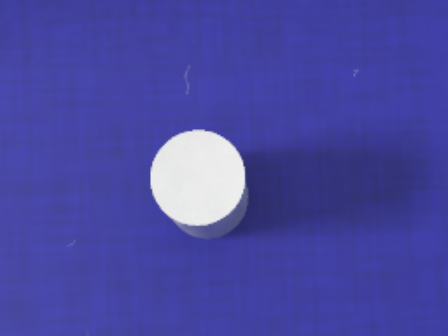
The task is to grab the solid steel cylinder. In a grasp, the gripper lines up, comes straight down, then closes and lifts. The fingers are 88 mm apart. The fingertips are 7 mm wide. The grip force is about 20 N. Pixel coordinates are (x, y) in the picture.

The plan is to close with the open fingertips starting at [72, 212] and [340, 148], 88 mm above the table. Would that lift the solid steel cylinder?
Yes.
